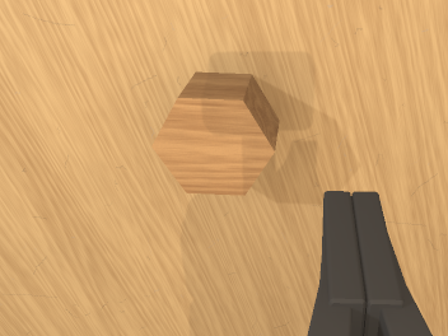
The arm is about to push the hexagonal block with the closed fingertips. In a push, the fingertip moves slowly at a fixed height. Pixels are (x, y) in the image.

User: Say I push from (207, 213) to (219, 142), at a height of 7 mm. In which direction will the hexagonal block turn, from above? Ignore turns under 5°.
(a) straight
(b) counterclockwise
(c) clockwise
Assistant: a
